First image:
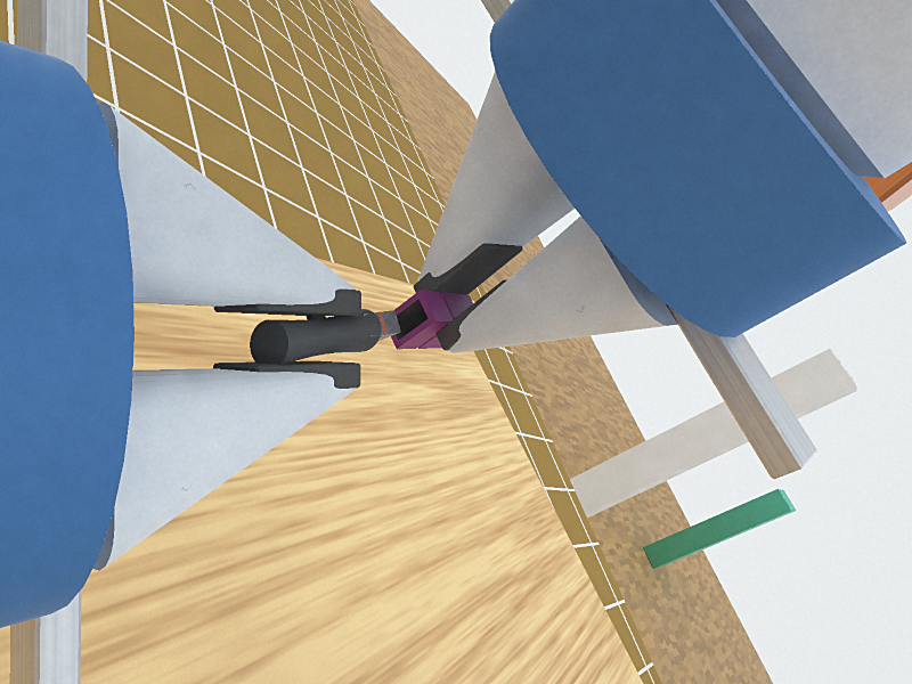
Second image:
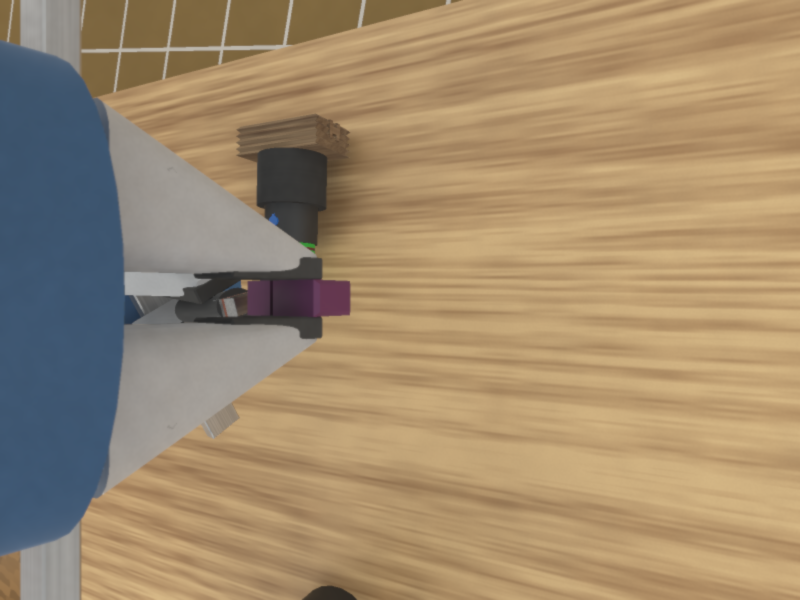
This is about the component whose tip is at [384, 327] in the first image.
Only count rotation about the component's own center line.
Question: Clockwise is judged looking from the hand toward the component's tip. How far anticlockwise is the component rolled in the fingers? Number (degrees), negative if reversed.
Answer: 17
